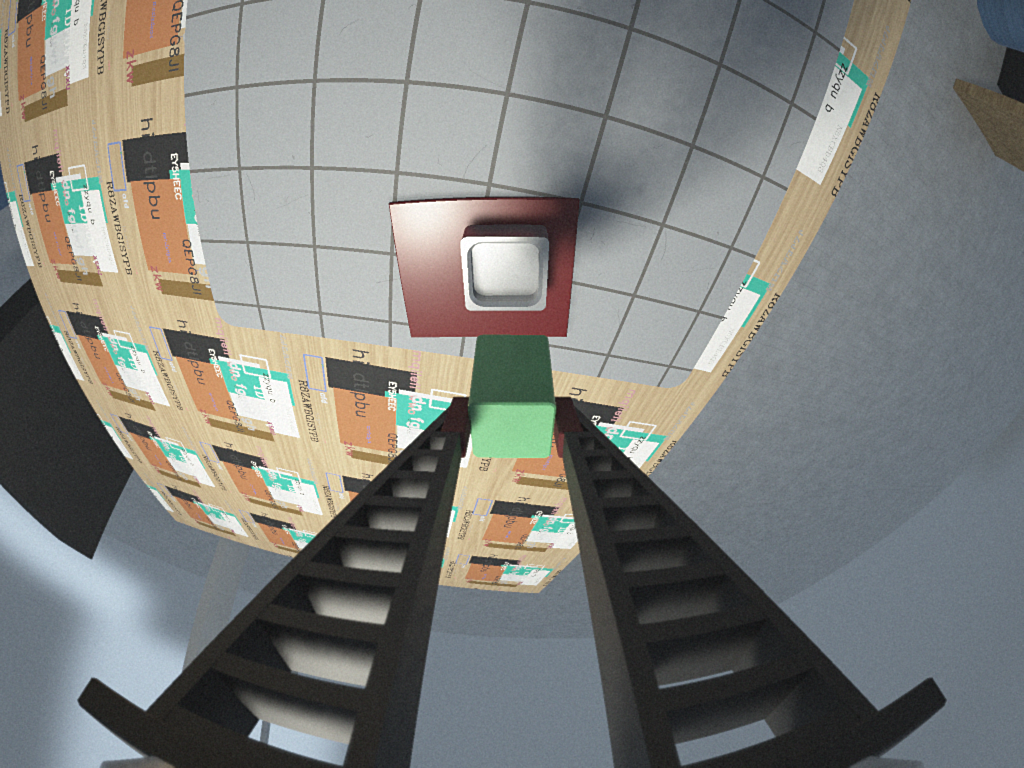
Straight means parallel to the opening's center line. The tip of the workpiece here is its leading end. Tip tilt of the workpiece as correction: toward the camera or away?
As correction, the tip should be tilted 2° toward the camera.
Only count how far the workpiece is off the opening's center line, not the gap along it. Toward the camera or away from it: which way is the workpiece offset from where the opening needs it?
Away
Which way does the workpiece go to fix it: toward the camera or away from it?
Toward the camera, 2 mm.
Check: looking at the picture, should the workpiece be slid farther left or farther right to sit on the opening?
Farther left
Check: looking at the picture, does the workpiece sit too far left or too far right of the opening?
Too far right
